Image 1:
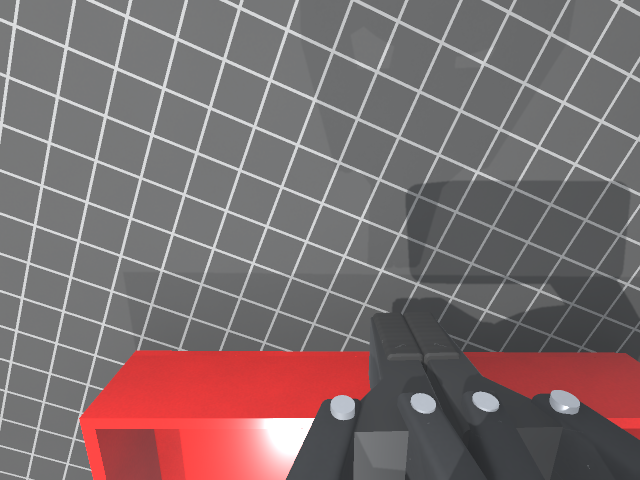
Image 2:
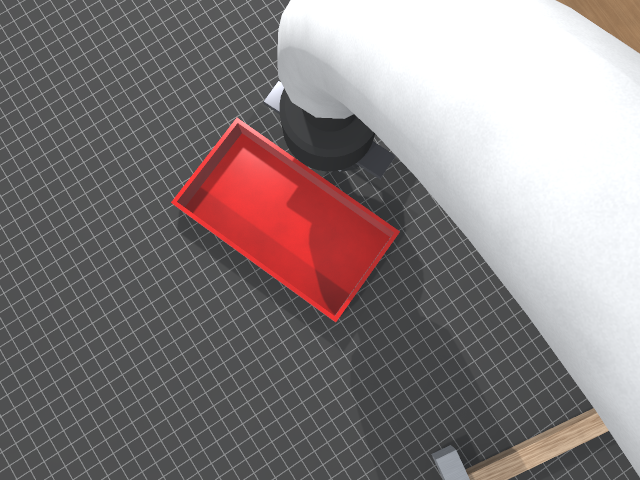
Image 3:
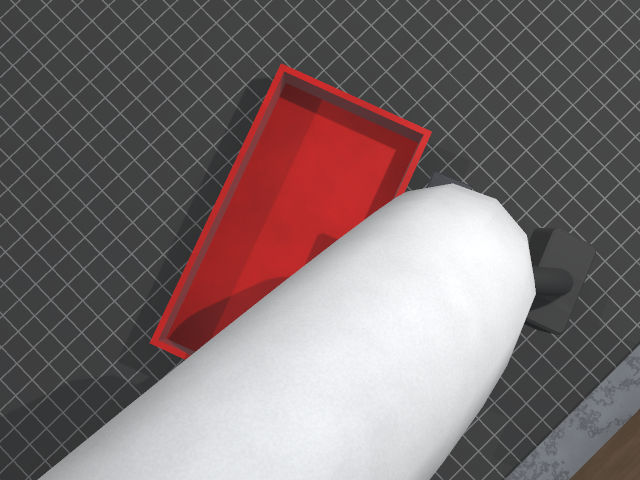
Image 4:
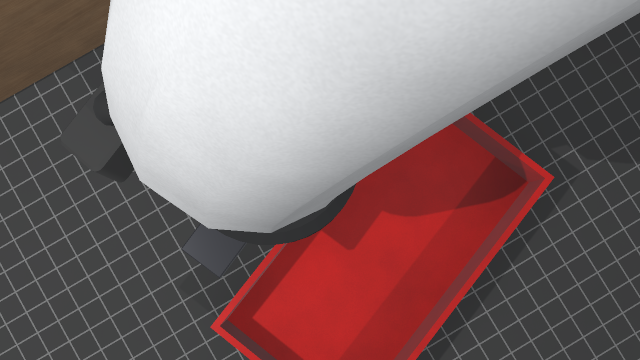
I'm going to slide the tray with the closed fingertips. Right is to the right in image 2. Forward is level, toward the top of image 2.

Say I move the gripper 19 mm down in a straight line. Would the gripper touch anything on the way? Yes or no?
No
